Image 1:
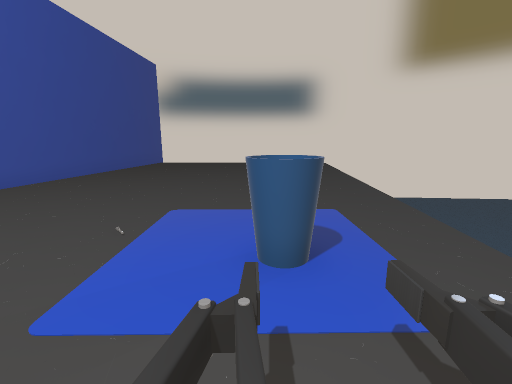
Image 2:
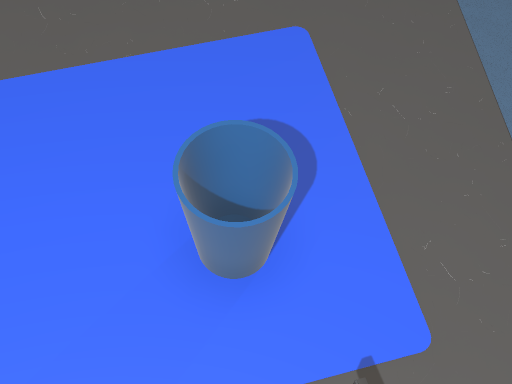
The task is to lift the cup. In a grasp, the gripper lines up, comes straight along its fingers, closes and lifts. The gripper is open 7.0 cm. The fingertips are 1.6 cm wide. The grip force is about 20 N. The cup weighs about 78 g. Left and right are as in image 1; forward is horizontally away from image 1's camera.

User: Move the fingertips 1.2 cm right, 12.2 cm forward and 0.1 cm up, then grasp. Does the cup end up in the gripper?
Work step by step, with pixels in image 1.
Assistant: Open fingertips: (269, 212) and (338, 212)
Their height above the table: 5.3 cm
Way in: a finger hits the cup at (270, 209).
Answer: No
